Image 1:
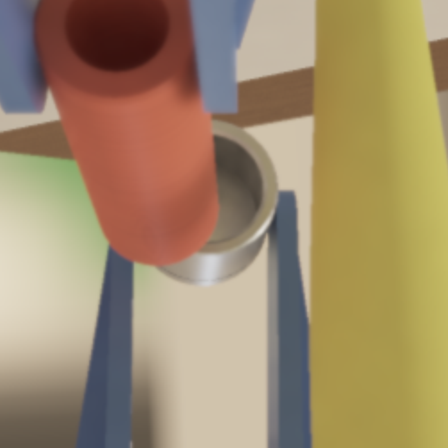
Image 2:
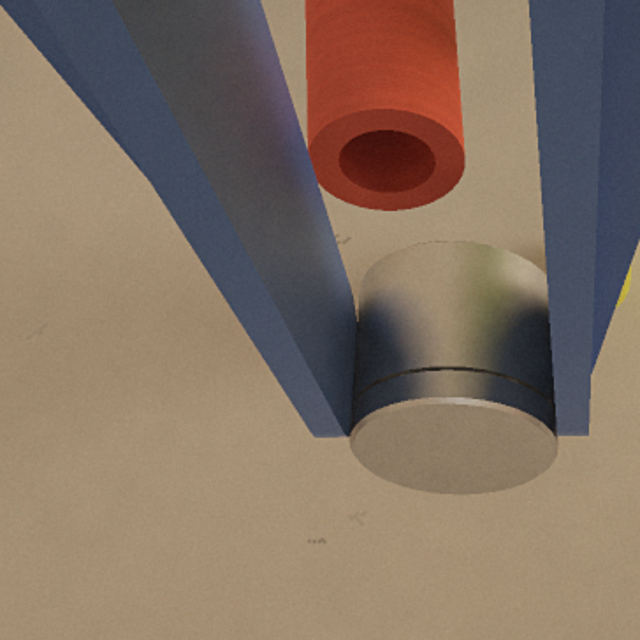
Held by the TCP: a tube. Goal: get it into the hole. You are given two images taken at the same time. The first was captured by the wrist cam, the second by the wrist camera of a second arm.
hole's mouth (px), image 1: (207, 185)
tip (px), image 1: (158, 207)
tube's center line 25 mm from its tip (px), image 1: (147, 160)
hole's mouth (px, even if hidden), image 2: (459, 297)
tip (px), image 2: (387, 162)
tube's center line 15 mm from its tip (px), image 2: (383, 77)
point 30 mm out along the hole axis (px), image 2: (465, 126)
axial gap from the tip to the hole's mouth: 15.7 mm
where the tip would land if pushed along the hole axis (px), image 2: (381, 257)
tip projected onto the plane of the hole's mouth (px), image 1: (156, 232)
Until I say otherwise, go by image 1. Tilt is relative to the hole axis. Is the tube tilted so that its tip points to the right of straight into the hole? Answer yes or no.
yes
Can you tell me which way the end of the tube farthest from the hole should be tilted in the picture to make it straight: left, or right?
Right
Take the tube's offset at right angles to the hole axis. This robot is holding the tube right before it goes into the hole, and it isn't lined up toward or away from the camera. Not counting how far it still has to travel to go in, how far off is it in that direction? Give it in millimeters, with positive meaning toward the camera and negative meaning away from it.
+10.3 mm
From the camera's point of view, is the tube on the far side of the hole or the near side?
The near side
